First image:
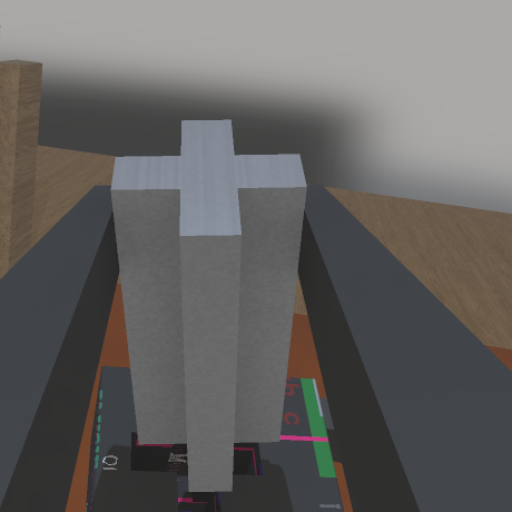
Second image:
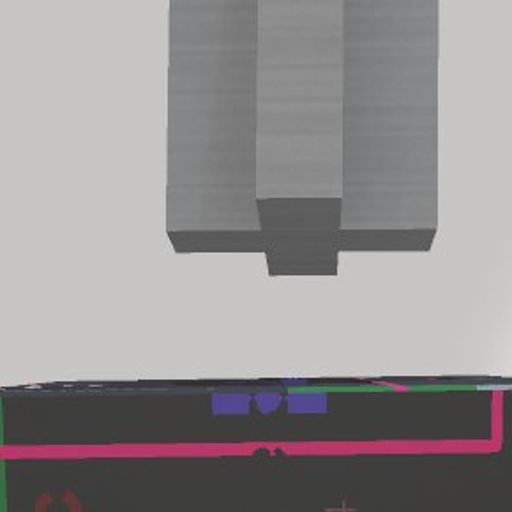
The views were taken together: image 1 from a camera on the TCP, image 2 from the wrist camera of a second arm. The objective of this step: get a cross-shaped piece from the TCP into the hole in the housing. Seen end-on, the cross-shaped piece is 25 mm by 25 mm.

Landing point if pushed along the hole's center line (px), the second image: [302, 380]
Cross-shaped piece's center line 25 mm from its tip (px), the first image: [208, 334]
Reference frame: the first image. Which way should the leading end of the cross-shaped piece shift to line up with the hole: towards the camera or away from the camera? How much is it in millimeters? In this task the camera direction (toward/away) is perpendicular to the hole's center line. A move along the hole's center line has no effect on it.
1.9 mm away
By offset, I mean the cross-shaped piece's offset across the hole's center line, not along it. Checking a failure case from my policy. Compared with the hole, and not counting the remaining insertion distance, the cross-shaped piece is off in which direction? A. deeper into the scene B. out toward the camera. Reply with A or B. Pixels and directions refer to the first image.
B
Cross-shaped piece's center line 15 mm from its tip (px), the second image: [302, 86]
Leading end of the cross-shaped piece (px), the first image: [208, 424]
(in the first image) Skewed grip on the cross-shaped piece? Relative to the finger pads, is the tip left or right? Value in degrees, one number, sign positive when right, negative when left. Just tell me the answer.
0
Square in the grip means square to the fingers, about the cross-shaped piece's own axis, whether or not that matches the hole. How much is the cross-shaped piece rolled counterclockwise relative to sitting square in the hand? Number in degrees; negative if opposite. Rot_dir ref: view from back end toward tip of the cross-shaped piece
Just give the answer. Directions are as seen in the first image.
1
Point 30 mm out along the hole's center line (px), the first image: [227, 359]
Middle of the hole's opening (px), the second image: [322, 380]
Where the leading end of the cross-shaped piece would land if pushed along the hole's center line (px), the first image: [196, 463]
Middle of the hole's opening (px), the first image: [196, 453]
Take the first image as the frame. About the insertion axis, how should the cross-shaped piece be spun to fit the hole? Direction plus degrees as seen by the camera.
CCW 3°
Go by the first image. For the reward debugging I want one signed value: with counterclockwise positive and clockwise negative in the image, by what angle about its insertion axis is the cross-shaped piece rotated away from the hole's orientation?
-3°
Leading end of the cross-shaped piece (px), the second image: [301, 241]
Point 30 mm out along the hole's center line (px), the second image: [321, 55]
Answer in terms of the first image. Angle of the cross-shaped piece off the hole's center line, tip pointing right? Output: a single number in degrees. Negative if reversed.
10
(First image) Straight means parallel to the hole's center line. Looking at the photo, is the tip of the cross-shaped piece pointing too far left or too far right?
It's pointing too far right.
